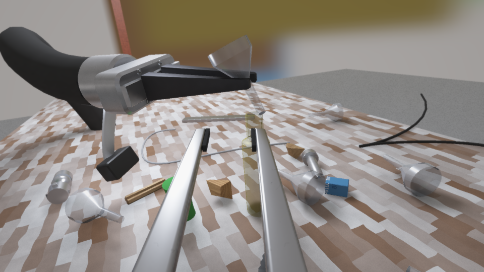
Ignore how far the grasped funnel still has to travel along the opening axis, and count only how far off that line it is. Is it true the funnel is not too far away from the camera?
Yes

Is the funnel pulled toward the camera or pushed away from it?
pulled

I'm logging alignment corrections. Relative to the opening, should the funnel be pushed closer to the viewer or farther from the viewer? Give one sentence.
It should be pushed farther from the viewer.

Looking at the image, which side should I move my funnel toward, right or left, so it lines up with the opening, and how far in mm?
Left, 7.8 mm

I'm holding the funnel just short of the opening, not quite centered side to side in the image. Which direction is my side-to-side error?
Rightward.

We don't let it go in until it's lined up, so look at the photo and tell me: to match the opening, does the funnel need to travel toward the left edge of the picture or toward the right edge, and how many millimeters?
Toward the left edge, 7.8 mm

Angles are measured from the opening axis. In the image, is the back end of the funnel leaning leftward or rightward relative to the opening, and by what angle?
Leftward, 24°

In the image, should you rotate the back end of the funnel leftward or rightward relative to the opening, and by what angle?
Rightward, 24°

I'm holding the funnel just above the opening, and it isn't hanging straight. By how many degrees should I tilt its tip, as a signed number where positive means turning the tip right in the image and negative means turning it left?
-24°
